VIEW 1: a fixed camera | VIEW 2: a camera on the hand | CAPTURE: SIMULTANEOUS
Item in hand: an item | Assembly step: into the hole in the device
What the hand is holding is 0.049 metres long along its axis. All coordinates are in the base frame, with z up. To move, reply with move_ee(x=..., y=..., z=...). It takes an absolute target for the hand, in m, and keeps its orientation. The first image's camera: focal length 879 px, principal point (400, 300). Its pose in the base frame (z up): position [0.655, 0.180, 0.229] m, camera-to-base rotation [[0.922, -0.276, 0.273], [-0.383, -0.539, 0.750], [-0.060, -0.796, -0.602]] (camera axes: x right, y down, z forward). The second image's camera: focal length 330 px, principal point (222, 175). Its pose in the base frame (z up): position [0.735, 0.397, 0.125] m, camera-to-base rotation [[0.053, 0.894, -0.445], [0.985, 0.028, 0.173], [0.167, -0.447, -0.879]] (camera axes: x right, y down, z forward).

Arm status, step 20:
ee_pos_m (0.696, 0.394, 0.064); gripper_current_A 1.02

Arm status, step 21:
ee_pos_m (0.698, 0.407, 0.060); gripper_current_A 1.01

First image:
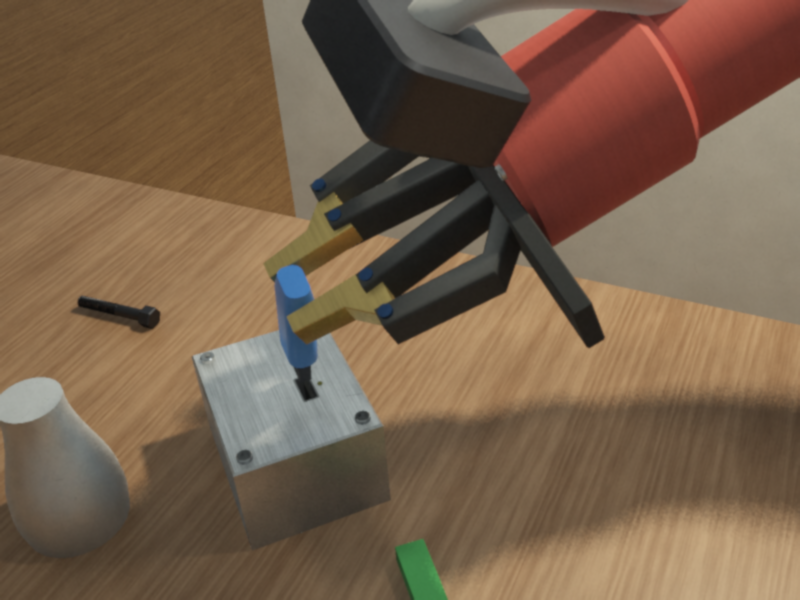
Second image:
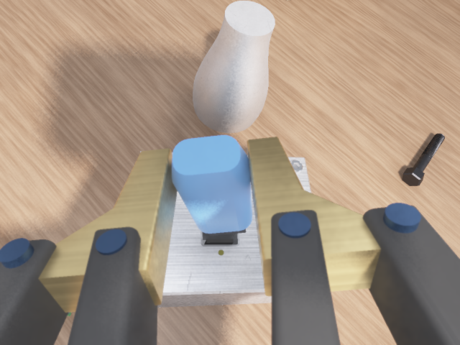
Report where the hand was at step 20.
(0.696, 0.394, 0.064)
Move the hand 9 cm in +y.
move_ee(x=0.698, y=0.497, z=0.060)
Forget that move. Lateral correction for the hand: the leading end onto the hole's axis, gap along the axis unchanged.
move_ee(x=0.699, y=0.406, z=0.060)
